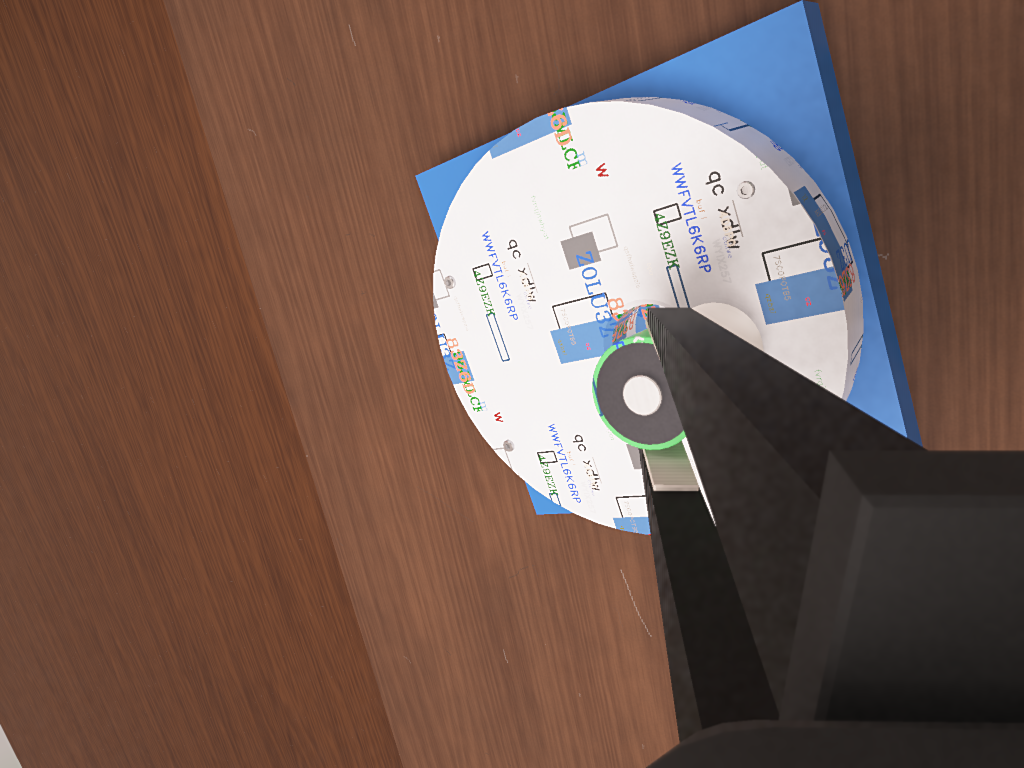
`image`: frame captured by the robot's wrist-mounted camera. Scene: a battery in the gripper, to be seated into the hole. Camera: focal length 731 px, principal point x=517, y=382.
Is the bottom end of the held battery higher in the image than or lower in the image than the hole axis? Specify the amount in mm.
Higher, 5.1 mm

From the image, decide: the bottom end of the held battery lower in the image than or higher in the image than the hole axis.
Higher

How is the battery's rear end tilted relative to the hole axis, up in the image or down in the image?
Up

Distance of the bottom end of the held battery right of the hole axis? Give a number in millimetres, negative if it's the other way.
19.7

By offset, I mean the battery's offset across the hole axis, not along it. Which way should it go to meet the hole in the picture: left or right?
Left
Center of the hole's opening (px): x=650, y=349
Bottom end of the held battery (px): x=715, y=349
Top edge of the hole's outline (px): x=653, y=306
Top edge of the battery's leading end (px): x=723, y=303
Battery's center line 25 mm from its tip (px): x=683, y=369
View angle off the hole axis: 30°
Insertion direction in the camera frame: [0.54, -0.35, 0.76]
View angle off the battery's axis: 21°
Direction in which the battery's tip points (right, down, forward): [0.54, -0.24, 0.81]
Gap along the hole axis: 1.6 mm
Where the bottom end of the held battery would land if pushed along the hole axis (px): x=717, y=347
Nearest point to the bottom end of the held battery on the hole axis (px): x=648, y=351
